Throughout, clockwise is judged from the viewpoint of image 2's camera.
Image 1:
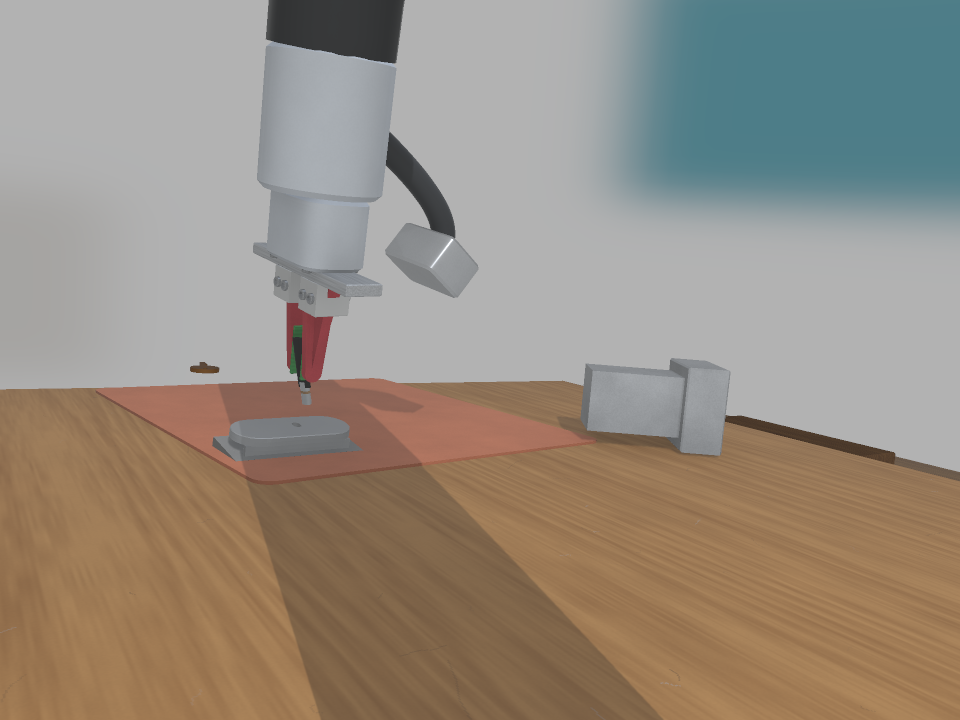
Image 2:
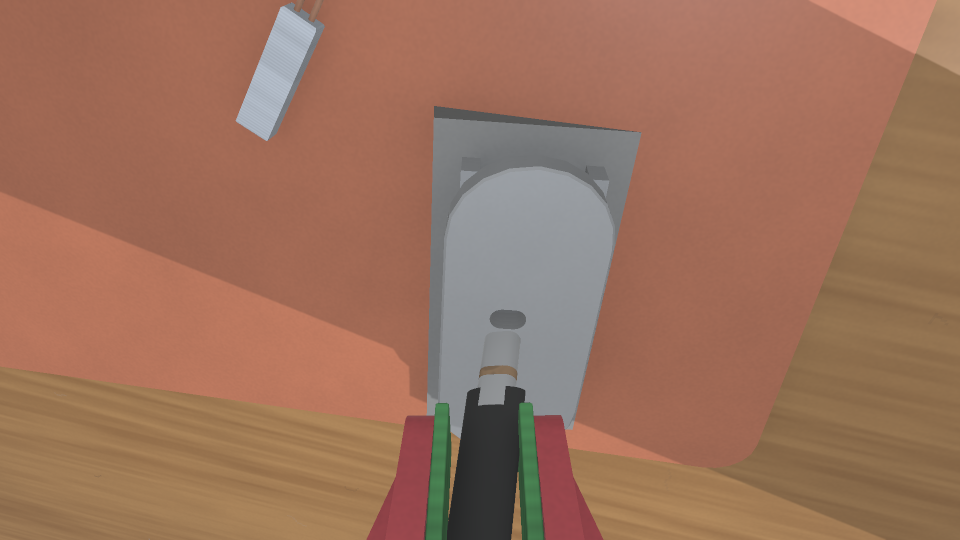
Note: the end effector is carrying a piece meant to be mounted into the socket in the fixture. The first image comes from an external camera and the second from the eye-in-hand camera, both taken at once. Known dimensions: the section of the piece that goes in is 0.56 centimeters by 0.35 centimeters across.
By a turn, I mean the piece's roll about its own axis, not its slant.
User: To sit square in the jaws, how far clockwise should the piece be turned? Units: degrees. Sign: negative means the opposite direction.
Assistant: 16.5
